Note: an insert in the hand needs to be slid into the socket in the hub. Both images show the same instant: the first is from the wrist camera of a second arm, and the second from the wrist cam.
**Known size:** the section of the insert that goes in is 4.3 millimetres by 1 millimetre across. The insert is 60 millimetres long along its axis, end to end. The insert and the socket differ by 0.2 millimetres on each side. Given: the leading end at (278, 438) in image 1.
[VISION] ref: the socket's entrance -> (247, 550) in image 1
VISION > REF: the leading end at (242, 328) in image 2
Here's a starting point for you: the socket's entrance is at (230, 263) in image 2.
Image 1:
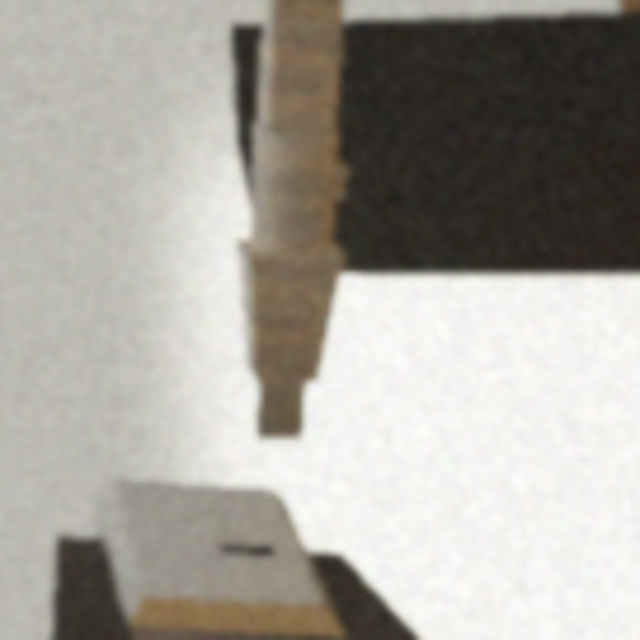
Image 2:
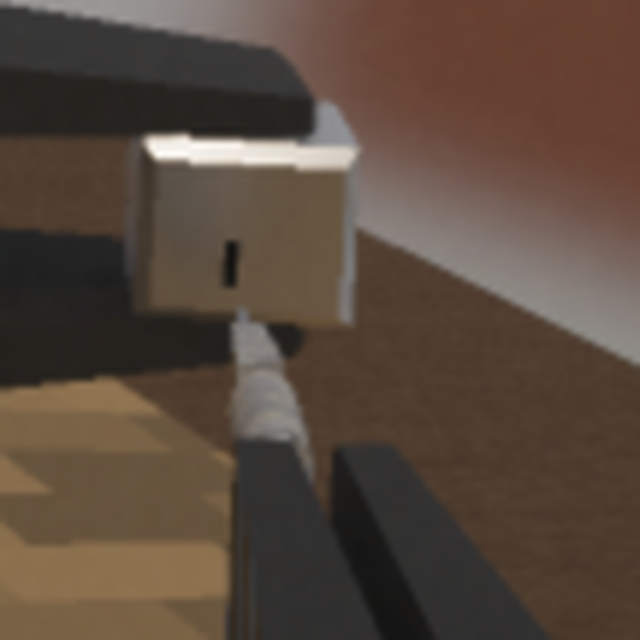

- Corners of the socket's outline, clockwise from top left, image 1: (219, 544), (271, 547), (275, 555), (222, 552)
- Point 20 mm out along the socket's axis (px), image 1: (259, 324)
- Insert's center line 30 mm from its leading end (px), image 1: (298, 104)
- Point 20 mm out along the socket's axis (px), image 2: (257, 350)
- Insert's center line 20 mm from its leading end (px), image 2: (267, 427)
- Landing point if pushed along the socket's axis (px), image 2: (229, 286)
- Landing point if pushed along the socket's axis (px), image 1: (272, 551)

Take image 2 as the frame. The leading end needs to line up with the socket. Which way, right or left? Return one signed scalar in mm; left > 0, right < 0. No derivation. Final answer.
-1

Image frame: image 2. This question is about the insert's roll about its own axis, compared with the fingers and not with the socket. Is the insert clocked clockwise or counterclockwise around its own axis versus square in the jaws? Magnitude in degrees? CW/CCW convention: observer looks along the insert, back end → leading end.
Unclear from this view: probably between 5 degrees clockwise and 26 degrees counterclockwise. I'd look again from closer, or from another side.

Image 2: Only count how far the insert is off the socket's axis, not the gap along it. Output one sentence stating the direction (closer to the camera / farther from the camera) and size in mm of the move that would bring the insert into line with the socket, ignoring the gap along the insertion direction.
Move it 2 mm closer to the camera.

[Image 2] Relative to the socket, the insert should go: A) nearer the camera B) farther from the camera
A

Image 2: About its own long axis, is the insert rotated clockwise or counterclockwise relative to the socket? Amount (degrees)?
Unclear from this view: probably between 16 degrees clockwise and 14 degrees counterclockwise. I'd look again from closer, or from another side.
